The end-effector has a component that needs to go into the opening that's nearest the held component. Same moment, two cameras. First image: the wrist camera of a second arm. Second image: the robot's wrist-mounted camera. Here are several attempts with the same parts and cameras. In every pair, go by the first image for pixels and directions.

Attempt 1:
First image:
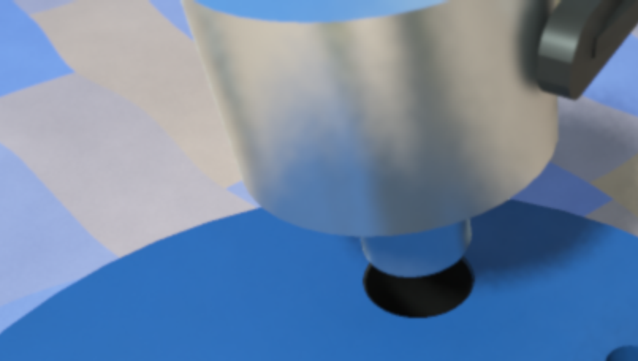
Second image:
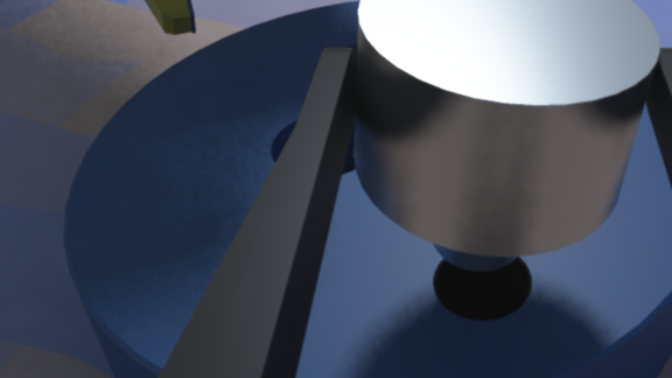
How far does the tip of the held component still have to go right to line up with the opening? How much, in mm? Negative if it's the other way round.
0
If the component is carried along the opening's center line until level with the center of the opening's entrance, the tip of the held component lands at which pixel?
(419, 286)

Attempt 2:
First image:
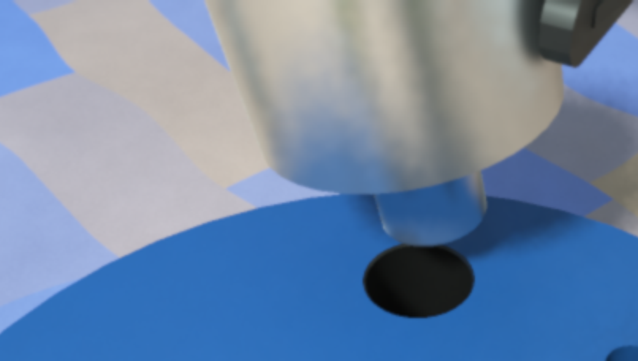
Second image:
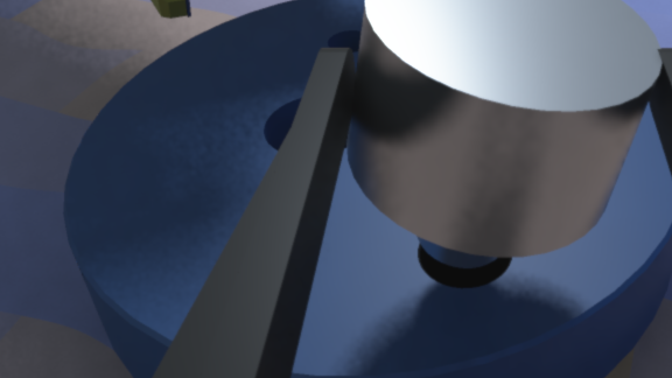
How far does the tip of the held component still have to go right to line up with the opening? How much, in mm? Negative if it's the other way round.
-3
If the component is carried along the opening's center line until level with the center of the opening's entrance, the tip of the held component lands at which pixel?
(436, 261)
